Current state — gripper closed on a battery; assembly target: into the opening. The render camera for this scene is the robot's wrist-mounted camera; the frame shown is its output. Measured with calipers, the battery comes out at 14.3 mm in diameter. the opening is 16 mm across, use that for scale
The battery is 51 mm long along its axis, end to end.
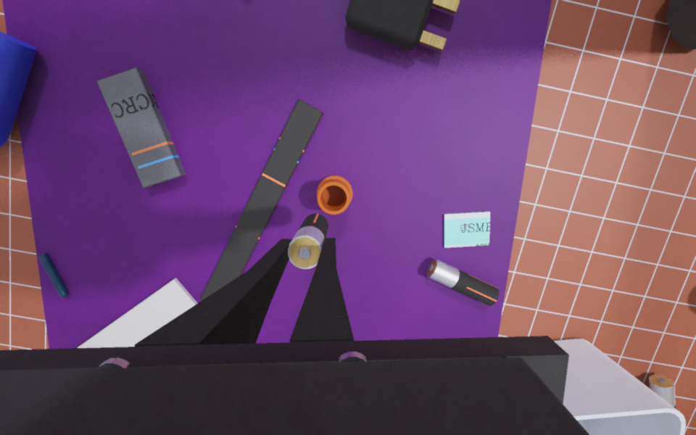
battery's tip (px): x=315, y=225
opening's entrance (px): x=333, y=198
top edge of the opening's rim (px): x=333, y=185
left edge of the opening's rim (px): x=320, y=198
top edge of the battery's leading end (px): x=315, y=213
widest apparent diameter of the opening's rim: 26 px
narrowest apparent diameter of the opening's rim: 26 px
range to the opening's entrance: 20.0 cm
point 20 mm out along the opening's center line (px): x=332, y=203
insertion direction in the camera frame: [-0.01, -0.19, 0.98]
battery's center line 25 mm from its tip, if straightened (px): x=311, y=237
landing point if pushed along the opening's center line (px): x=318, y=218

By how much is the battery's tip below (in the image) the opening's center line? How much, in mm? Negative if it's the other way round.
12.7

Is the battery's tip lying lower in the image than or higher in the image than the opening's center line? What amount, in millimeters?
lower, 12.7 mm

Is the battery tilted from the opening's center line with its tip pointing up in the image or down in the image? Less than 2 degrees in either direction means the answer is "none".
none
